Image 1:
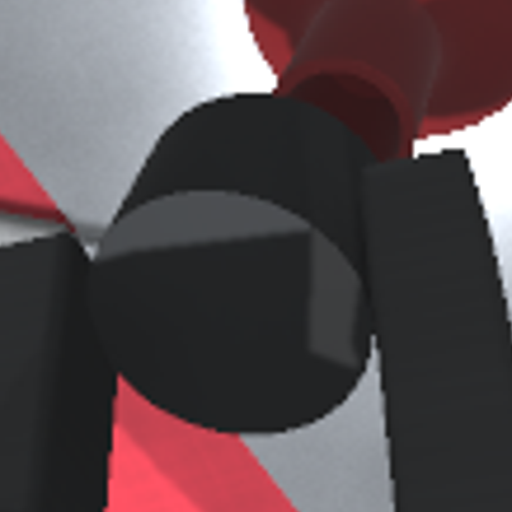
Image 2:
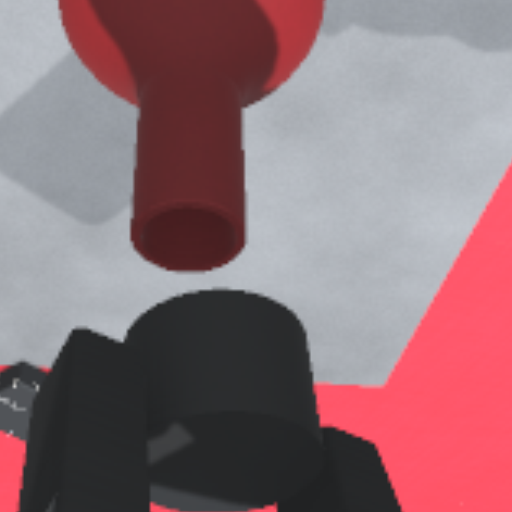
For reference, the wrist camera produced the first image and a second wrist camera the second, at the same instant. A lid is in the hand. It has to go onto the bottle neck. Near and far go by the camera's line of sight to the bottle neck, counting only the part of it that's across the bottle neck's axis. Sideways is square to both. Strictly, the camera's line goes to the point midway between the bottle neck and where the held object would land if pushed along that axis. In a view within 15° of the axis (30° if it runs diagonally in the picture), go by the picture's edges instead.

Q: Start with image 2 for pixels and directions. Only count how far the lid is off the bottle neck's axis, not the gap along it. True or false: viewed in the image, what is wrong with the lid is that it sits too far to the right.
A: True
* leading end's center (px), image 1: [267, 203]
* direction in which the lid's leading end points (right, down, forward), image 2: [-0.05, -0.74, 0.67]
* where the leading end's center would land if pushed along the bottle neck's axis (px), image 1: [300, 135]
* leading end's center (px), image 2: [215, 346]

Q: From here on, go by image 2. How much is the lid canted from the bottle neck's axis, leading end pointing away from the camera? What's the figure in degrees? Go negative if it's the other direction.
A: 5

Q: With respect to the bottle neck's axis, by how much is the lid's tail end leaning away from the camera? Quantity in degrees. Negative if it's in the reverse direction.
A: -5
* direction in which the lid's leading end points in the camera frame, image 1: [0.21, -0.35, 0.91]
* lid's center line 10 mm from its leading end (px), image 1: [235, 292]
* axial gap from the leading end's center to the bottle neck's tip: 12 mm

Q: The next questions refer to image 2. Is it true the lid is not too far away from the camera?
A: No

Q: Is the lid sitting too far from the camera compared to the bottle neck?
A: Yes
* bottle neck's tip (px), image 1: [338, 130]
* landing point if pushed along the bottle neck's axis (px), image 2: [214, 248]
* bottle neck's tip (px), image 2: [188, 239]

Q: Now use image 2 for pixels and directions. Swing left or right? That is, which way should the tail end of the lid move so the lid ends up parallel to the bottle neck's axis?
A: left

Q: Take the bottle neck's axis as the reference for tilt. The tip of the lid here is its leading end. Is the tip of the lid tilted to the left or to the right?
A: The tip is tilted to the left.

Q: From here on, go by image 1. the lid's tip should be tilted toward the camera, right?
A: no

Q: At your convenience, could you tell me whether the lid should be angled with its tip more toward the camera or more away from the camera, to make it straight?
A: Away

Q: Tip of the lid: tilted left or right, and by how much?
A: Left by 3°

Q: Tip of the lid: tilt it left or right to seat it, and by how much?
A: Right by 3°

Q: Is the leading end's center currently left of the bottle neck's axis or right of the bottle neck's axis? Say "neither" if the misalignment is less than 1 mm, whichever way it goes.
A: left
